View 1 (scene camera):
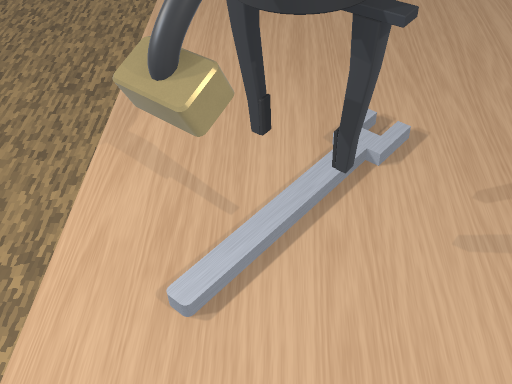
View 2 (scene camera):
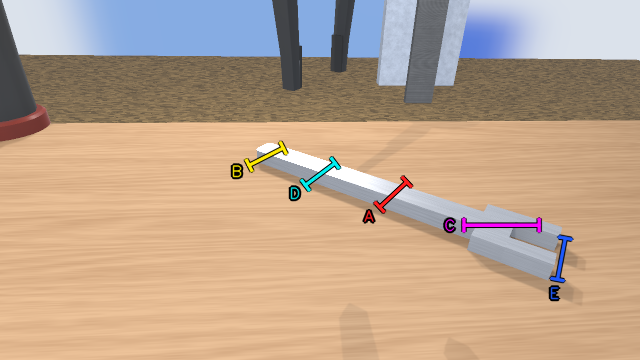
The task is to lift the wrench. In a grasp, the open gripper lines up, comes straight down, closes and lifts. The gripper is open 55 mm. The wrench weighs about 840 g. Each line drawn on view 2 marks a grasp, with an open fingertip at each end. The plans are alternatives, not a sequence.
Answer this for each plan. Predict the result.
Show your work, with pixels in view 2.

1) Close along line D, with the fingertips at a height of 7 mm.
Open fingertips: (305, 185) and (335, 163)
Way in: clear.
The fingers overlap it by 7 mm from their tips.
Width at the pads: 23 mm
Once gripped, the pads press on it head-on.
Weight: about 840 g
Center of mass: (392, 196), 75 mm horizontally from the middle of where it's gripped
That's more twist than the pads can resist.
Answer: It swings in the fingers, since they grip too far from its center of mass.

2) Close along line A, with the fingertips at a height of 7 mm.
Open fingertips: (379, 207) and (406, 181)
Way in: clear.
The fingers overlap it by 7 mm from their tips.
Width at the pads: 23 mm
Once gripped, the pads press on it head-on.
Weight: about 840 g
Center of mass: (392, 196), 1 mm horizontally from the middle of where it's gripped
The pads can hold that.
Answer: It's held firmly, and lifts cleanly.
